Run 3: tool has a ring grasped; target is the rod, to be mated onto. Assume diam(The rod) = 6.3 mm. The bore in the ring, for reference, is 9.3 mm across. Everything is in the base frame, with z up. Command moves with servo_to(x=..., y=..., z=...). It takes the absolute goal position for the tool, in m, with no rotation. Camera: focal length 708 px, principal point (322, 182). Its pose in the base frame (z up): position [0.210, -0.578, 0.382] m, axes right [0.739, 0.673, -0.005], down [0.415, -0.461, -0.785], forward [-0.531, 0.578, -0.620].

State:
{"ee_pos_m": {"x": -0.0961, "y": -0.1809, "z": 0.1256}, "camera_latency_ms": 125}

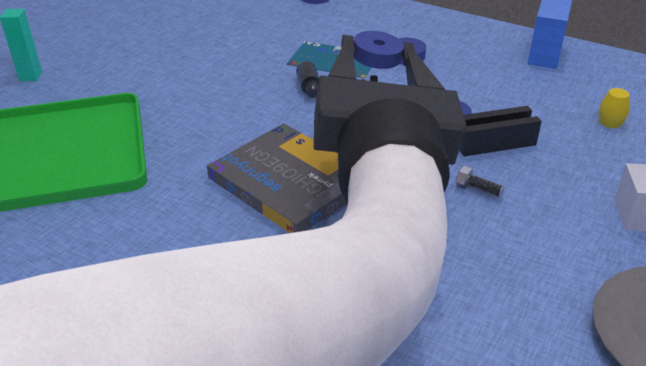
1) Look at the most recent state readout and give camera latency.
125 ms
